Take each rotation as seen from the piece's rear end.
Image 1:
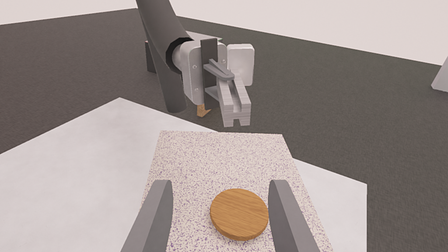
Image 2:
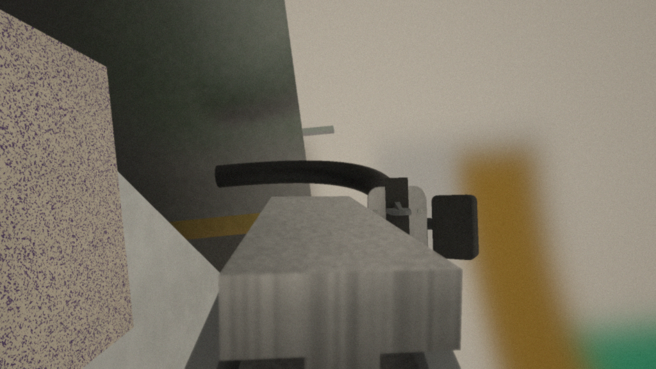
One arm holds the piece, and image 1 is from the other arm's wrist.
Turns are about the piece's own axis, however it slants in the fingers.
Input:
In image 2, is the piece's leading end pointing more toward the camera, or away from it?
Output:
away
